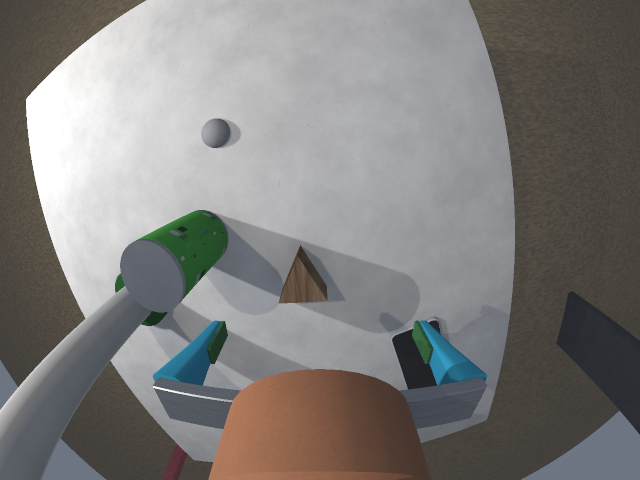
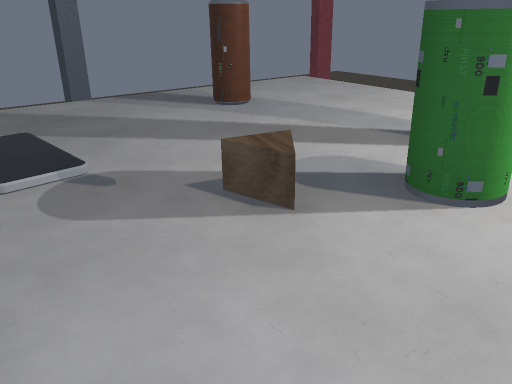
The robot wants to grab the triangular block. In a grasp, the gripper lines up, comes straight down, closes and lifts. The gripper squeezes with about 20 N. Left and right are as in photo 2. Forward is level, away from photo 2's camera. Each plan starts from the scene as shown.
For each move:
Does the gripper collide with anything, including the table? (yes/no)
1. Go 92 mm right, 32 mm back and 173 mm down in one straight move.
no
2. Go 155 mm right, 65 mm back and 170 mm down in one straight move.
no
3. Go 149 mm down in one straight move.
no
